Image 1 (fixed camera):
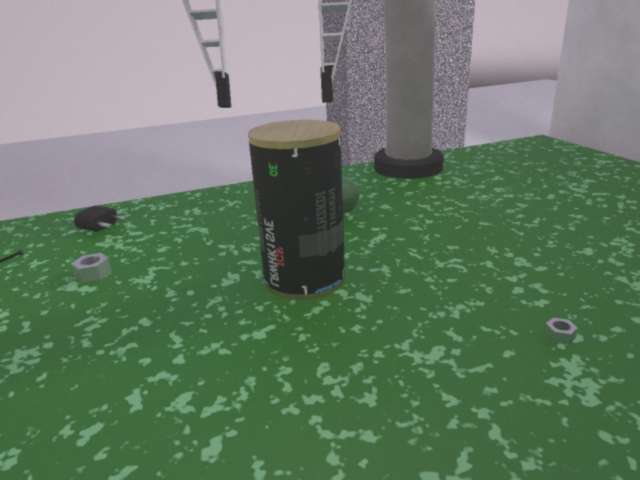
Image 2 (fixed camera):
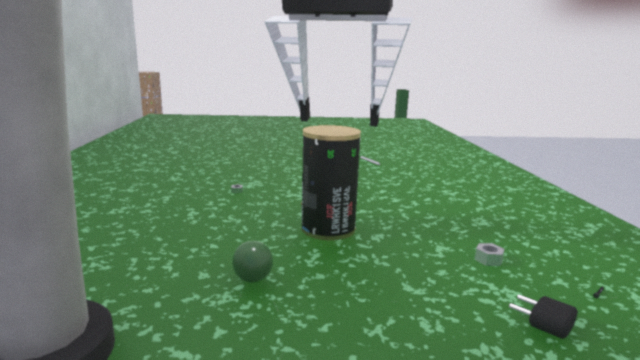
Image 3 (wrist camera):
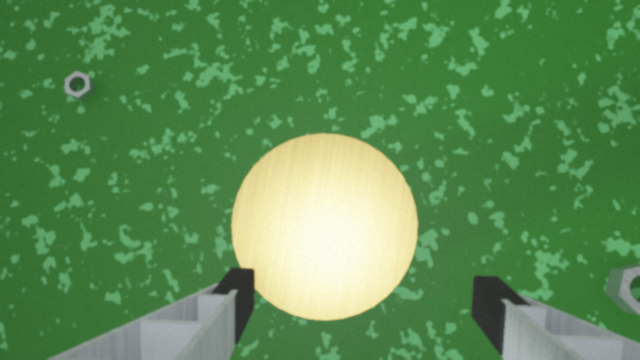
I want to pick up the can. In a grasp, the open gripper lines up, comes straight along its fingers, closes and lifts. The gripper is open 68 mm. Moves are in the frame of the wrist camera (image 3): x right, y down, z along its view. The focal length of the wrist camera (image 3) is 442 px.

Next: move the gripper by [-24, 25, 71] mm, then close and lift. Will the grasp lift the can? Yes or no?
No
